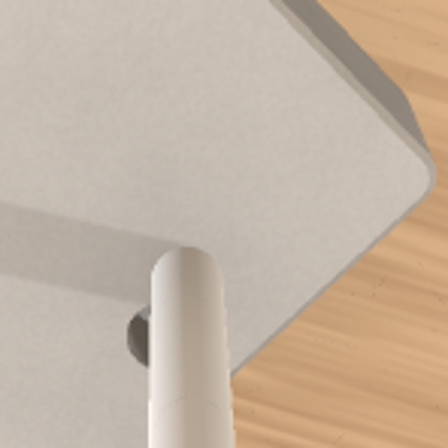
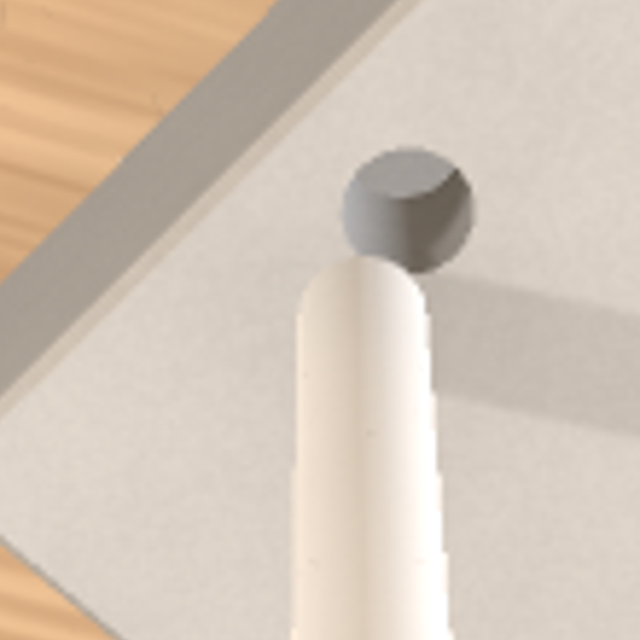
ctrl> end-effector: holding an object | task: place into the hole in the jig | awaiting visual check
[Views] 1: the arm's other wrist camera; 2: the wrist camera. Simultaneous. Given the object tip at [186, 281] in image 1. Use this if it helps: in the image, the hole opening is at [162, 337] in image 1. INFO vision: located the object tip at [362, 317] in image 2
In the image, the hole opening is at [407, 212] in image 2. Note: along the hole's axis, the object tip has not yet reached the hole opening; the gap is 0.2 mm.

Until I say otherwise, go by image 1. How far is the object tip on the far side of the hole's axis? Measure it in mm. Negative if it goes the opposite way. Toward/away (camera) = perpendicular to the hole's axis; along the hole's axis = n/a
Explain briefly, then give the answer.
Image 1: tip at [186, 281], hole at [162, 337]
Image 2: tip at [362, 317], hole at [407, 212]
Let g be the gap along the axis, d the offset away from image 1's camera, and s the offset to the right in image 1
s ≈ 3.2 mm
In image 1 it looks -7.1 mm out along the axis: 0.39 g + 0.92 d - 0.02 s = -7.1
In image 2 it looks 7.0 mm out along the axis: 0.36 g - 0.93 d - 0.07 s = 7.0
Solving: g = 0.1 mm, d = -7.7 mm
So: -7.7
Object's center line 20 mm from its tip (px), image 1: [188, 345]
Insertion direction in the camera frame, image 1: [0.03, -0.52, 0.86]
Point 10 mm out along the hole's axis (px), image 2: [411, 266]
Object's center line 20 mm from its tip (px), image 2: [365, 433]
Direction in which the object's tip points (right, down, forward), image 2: [0.02, -0.52, 0.85]
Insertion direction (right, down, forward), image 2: [0.02, -0.53, 0.85]
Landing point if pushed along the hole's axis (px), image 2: [362, 315]
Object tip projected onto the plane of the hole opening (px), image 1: [186, 280]

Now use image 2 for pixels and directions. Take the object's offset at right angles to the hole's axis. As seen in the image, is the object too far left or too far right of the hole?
Too far left
